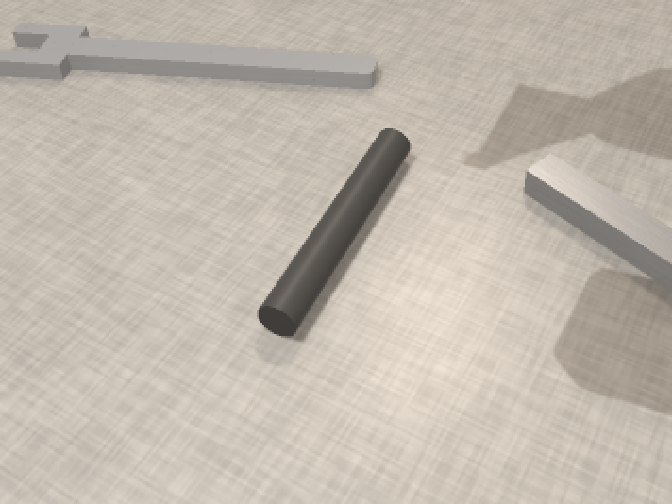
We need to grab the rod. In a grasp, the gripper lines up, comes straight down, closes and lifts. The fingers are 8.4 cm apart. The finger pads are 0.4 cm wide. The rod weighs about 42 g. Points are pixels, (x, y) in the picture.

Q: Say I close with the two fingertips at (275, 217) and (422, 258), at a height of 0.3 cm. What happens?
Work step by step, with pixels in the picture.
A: Way in: clear.
The fingers overlap it by 1.7 cm from their tips.
Width at the pads: 2.0 cm
Once gripped, the pads press on it head-on.
Weight: about 42 g
Center of mass: (341, 222), 0.3 cm horizontally from the middle of where it's gripped
The pads can hold that.
Answer: It's held firmly, and lifts cleanly.
